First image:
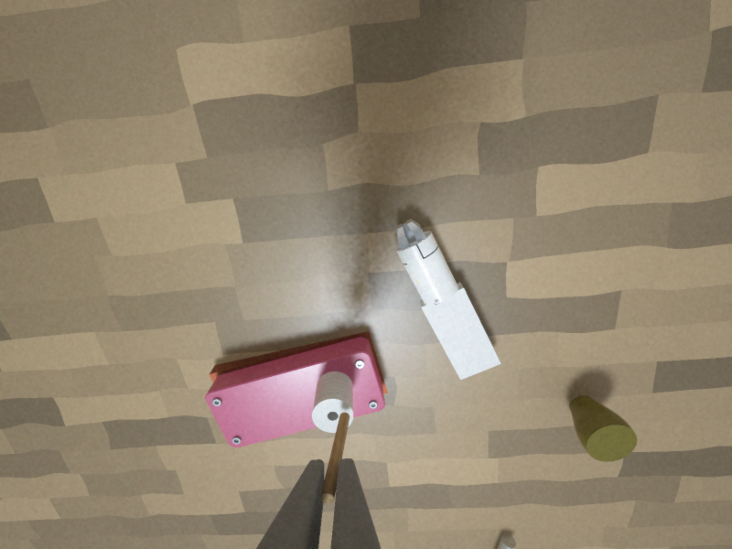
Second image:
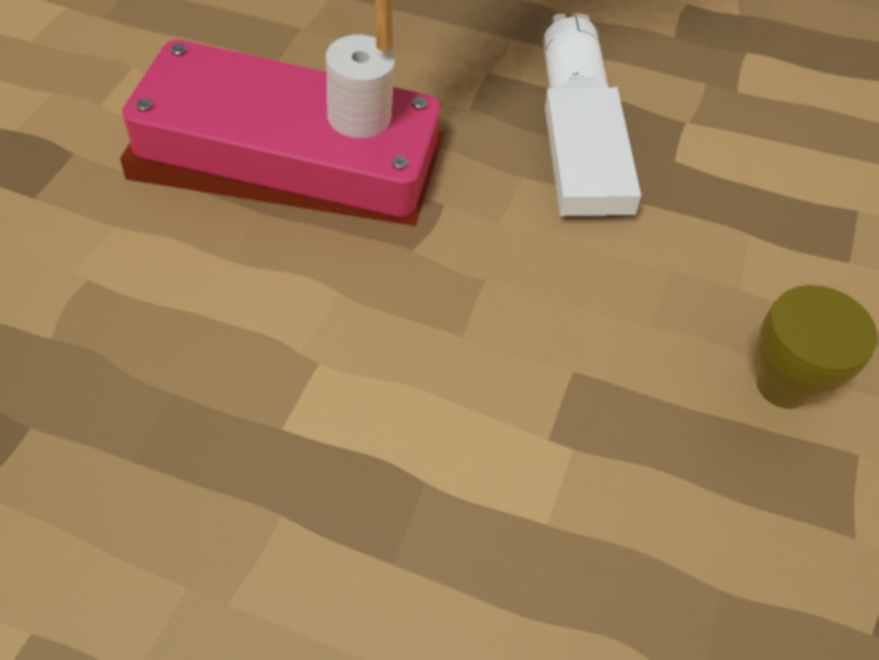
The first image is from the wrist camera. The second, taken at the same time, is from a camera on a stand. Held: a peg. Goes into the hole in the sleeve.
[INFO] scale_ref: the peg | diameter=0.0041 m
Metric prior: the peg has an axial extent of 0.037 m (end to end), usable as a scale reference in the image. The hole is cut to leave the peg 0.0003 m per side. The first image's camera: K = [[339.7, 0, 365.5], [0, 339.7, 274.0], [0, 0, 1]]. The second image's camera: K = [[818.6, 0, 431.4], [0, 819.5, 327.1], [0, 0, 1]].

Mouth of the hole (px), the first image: (332, 416)
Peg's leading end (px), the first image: (344, 416)
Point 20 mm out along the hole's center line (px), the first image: (329, 456)
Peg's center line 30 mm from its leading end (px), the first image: (331, 478)
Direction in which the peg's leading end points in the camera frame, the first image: [0.08, -0.24, 0.97]
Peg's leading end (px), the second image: (384, 47)
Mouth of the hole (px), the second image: (360, 56)
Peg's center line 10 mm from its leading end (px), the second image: (383, 8)
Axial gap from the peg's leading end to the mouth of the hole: 3.3 mm
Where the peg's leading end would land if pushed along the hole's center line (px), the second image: (383, 58)
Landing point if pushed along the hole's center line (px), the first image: (345, 410)
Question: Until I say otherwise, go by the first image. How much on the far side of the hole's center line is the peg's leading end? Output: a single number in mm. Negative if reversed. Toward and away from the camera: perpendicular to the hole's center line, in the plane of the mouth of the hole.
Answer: -3.0
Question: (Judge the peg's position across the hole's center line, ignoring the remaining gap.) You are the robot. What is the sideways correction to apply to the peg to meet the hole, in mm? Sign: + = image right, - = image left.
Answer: -4.8 mm
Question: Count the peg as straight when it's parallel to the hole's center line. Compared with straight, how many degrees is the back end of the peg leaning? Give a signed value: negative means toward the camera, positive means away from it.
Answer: -4°
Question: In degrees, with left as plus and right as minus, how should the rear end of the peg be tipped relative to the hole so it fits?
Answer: -7°
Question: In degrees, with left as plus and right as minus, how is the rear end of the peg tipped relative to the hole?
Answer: +7°
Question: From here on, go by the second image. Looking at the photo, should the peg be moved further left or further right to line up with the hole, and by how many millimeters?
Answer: Further left, 5.7 mm
